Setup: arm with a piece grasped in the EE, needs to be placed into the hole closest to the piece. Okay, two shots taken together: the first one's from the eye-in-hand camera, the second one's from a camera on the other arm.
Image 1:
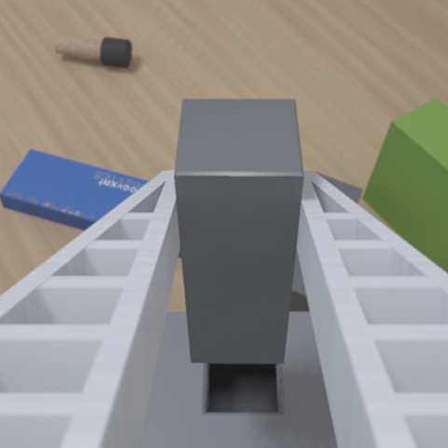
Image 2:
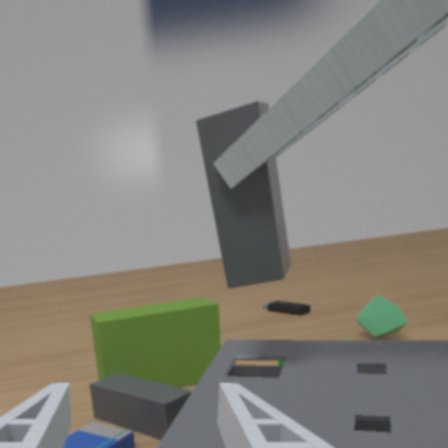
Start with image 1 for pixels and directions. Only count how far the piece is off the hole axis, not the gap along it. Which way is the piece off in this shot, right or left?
It's off to the left.
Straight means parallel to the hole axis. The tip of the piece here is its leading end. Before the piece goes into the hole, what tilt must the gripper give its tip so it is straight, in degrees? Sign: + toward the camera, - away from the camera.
-8°
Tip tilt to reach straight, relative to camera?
8° away from the camera.
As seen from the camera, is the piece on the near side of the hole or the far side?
near
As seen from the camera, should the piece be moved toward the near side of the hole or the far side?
far
